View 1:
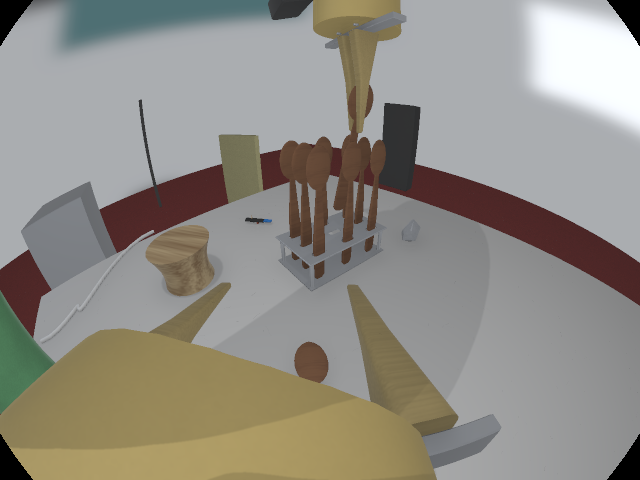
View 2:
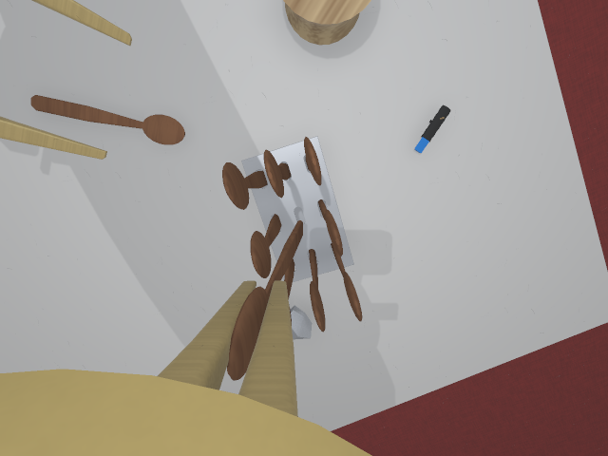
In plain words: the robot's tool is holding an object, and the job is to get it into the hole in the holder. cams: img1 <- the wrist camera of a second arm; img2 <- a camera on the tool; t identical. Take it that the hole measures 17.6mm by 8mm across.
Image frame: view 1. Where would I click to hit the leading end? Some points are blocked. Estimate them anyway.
[338, 209]
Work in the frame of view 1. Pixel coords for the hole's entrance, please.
[334, 231]
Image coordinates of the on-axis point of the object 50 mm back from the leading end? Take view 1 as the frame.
[346, 170]
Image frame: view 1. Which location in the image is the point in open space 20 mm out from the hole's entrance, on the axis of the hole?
[335, 217]
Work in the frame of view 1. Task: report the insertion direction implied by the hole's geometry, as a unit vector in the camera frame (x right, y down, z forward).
[0.00, 0.84, 0.54]
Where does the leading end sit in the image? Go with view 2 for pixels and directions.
[300, 227]
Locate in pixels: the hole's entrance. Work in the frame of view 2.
[299, 215]
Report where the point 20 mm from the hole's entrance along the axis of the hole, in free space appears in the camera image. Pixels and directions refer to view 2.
[299, 220]
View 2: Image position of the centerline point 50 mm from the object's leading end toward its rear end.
[289, 251]
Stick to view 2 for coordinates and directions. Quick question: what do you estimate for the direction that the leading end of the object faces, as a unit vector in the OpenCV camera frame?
[0.14, -0.32, 0.94]
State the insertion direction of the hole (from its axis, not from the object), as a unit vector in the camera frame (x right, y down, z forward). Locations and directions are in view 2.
[0.00, -0.22, 0.98]
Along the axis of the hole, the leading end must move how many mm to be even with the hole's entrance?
28.2 mm
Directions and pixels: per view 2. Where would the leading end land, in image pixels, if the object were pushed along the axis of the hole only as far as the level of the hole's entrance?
[301, 220]
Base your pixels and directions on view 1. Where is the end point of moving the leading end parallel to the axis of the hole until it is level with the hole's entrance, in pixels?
[337, 230]
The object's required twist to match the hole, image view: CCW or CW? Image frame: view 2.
CCW
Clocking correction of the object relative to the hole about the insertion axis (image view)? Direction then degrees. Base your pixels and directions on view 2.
CCW 17 deg
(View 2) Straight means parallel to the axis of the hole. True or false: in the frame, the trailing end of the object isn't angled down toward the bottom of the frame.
False
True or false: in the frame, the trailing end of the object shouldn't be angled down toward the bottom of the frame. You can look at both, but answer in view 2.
True
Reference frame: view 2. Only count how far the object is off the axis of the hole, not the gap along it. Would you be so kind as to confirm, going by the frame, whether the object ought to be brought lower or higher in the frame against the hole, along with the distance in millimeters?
Higher, 4.3 mm
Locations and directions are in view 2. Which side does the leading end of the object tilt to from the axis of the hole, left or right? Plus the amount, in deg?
right, 8°
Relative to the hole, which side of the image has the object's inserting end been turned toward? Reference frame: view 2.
Right
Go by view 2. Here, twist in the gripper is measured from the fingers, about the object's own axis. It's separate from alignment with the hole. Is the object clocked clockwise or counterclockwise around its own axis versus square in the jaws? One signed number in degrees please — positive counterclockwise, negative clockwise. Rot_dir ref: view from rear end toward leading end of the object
0
